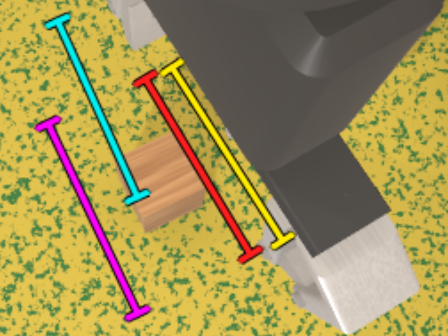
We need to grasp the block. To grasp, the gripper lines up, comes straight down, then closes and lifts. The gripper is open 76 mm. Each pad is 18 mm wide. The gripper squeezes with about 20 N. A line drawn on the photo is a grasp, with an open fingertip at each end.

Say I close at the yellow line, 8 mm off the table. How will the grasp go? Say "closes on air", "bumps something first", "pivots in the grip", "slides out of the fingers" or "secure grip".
closes on air
